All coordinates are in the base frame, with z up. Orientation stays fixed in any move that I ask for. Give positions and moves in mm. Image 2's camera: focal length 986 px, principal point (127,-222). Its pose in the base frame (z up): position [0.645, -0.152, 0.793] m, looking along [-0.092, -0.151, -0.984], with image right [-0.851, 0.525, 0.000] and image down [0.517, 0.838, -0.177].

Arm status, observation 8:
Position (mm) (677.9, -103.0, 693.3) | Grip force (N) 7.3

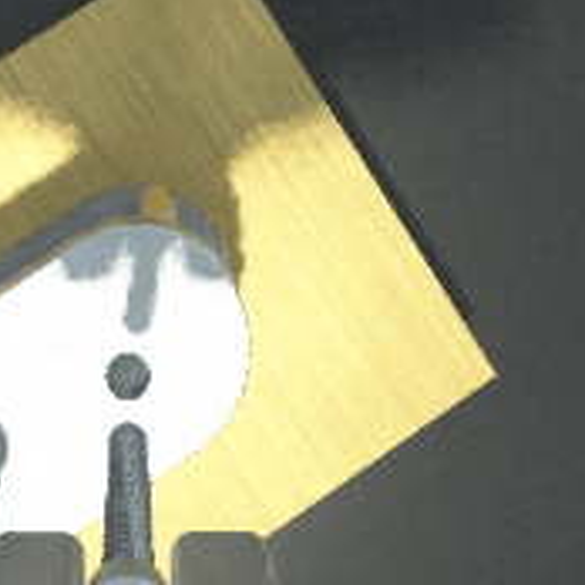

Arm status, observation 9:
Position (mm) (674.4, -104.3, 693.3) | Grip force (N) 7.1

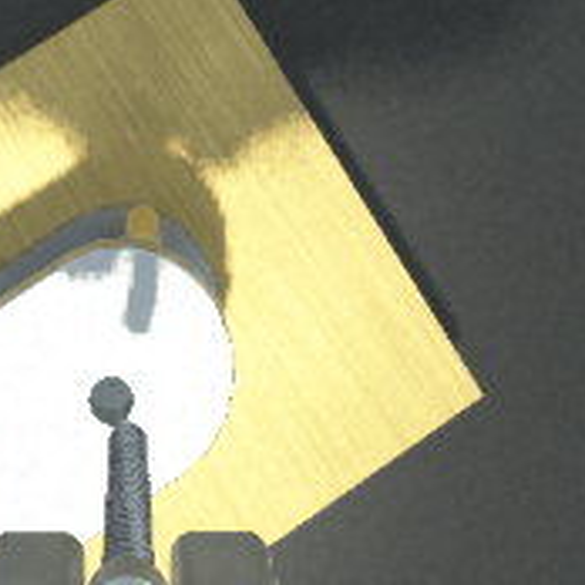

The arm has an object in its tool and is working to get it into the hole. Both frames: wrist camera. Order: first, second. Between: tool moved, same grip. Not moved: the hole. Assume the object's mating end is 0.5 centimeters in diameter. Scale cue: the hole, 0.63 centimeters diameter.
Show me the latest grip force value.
7.1 N
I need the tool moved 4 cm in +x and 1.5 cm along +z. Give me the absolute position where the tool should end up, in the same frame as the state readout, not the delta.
(714.4, -104.3, 708.3)
